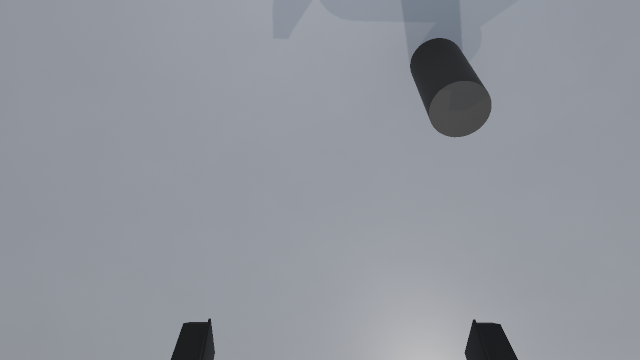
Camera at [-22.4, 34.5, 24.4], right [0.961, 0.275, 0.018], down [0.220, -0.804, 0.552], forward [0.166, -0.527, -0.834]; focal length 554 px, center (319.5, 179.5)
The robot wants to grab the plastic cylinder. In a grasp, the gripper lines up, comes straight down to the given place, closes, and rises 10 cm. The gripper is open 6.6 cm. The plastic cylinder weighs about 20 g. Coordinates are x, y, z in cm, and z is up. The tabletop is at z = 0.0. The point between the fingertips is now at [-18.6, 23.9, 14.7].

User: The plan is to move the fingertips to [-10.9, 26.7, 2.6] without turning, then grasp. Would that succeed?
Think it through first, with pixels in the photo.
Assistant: Open fingertips: [440, 104] and [590, 106]
Their height above the table: 2.6 cm
Way in: a finger hits the plastic cylinder at [453, 114].
Answer: No
